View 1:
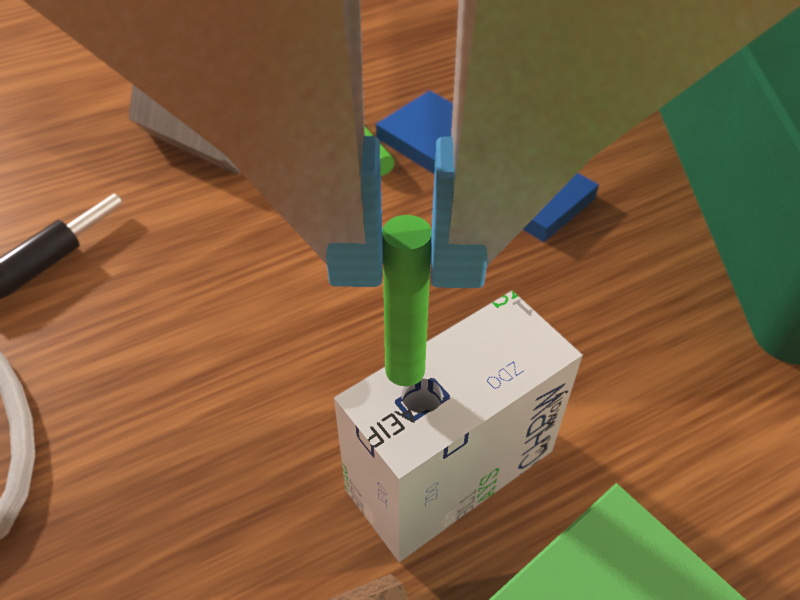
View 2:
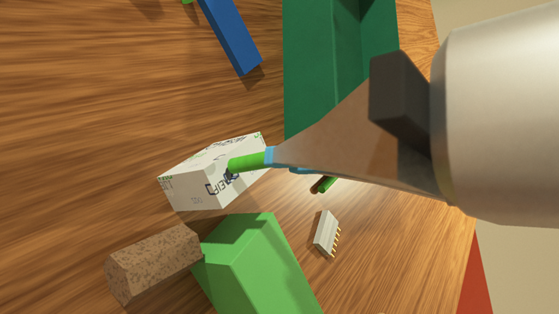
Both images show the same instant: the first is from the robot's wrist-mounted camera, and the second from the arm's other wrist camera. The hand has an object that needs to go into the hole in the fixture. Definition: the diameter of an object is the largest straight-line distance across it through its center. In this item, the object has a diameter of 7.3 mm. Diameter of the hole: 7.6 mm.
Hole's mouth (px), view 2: (231, 173)

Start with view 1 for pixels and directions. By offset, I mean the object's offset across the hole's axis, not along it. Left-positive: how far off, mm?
3.2 mm

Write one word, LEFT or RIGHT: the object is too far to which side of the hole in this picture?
LEFT
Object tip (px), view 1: (405, 369)
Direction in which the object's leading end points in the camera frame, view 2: [-0.77, 0.15, 0.62]
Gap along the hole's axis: 4.6 mm
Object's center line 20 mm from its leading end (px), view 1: (406, 297)
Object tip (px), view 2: (233, 165)

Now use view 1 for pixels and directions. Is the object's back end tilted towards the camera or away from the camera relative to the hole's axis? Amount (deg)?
1 degree away

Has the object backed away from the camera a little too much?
Yes
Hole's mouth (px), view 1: (422, 395)
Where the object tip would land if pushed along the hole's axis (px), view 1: (405, 383)

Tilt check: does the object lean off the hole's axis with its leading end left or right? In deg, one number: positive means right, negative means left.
0
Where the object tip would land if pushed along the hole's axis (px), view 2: (226, 167)
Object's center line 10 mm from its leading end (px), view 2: (249, 162)
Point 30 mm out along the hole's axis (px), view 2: (281, 166)
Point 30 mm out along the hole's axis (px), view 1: (426, 289)

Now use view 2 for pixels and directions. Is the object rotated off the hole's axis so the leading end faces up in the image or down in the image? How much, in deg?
1 degree down
